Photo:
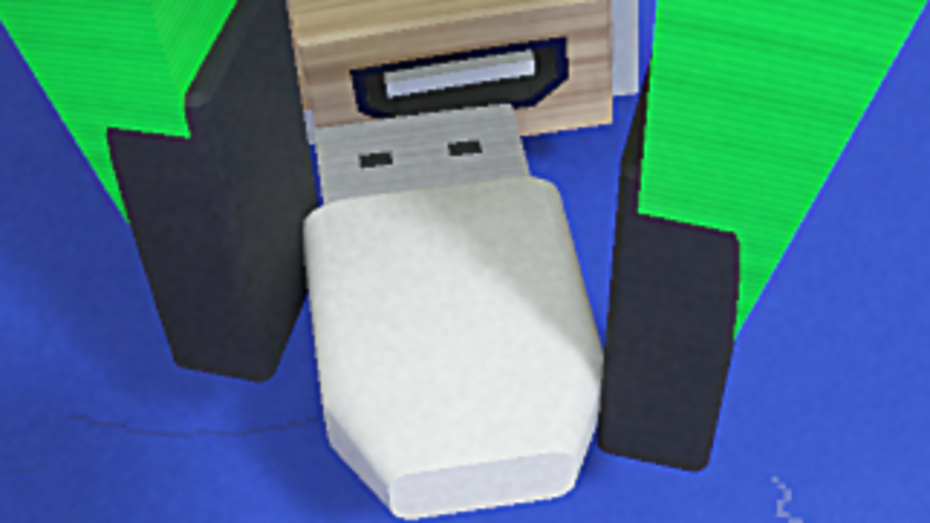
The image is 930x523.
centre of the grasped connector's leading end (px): (413, 136)
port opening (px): (462, 84)
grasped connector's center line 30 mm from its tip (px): (481, 478)
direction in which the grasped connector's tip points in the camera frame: [-0.17, -0.87, 0.46]
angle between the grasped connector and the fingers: 88°
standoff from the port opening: 6.1 mm
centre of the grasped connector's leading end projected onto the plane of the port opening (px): (404, 81)
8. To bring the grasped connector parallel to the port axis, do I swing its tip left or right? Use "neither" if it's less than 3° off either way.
neither
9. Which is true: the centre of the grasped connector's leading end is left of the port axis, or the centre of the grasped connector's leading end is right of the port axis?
left
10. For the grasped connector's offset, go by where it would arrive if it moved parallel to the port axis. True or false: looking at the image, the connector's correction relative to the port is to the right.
True
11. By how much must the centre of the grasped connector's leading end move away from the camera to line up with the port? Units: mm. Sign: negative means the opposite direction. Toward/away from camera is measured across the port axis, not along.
1.4
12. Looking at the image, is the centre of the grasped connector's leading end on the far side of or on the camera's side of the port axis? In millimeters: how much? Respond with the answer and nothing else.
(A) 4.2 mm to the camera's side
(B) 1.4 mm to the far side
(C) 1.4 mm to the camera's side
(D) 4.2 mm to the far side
C
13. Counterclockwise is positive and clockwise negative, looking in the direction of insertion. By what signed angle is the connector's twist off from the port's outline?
-4°
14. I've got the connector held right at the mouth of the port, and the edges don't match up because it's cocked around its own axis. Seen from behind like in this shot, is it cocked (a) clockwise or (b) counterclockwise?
a
